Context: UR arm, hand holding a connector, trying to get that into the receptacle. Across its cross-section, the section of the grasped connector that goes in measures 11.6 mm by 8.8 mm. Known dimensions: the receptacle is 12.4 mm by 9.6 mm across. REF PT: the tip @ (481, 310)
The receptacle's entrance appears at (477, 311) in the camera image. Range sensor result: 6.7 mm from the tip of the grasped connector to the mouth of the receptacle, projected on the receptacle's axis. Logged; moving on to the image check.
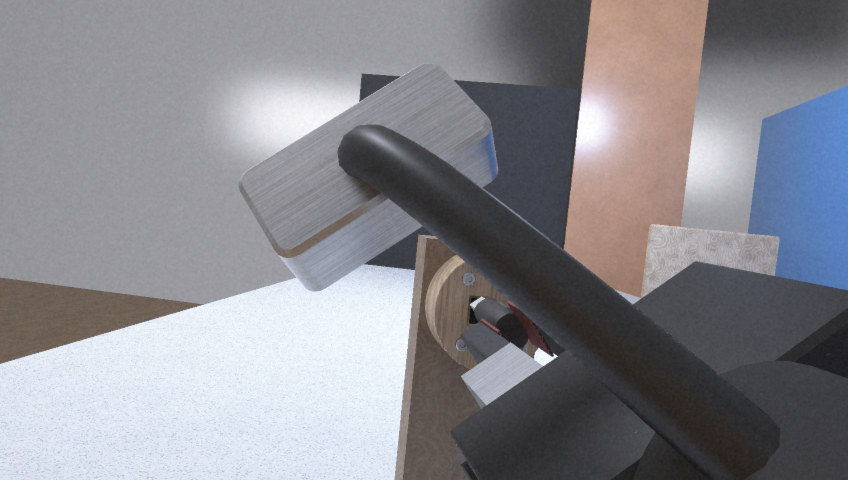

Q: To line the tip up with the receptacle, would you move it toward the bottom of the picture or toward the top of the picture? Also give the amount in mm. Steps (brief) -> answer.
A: Tip at (481, 310), receptacle at (477, 311)
Gap along the axis ≈ 6.7 mm
Pushed straight in, it lands at (478, 308)
Its miss has a component of 3.1 px toward the top of the picture
Scale that way ≈ 2.1 px/mm
Offset = 3.1 / 2.1 = 1.5 mm
Final answer: 1.5 mm down
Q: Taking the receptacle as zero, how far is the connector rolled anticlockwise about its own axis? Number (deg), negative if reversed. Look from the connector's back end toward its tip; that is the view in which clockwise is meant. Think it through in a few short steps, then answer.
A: Across its tip, its midline runs from (474, 315) to (489, 305)
Matched to the receptacle, that would run from (472, 310) to (491, 311)
So it's rolled about 38° anticlockwise
Final answer: +38
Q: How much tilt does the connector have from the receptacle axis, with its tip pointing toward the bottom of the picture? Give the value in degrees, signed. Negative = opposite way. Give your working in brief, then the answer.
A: Tip at (481, 310)
30 mm back along its center line: (501, 324)
If it were straight, that would be at (501, 323)
The difference has a component of 0.8 px toward the bottom of the picture
At about 2.36 px/mm, that's 0.8 / 2.36 = 0.3 mm
Its back end leans asin(0.3 / 30) = 1° that way, so its tip points toward the top of the picture
Final answer: -1
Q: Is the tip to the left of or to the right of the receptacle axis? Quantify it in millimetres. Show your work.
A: Tip at (481, 310), receptacle at (477, 311)
Gap along the axis ≈ 6.7 mm
Pushed straight in, it lands at (478, 308)
Its miss has a component of 0.4 px to the right
Scale that way ≈ 2.05 px/mm
Offset = 0.4 / 2.05 = 0.2 mm
Final answer: 0.2 mm right
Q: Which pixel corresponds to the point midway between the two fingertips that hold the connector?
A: (507, 331)
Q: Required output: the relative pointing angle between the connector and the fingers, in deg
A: 1
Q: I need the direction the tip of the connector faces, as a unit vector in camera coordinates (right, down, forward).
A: [-0.19, -0.09, 0.98]
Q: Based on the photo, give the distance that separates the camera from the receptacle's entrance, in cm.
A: 32.4 cm
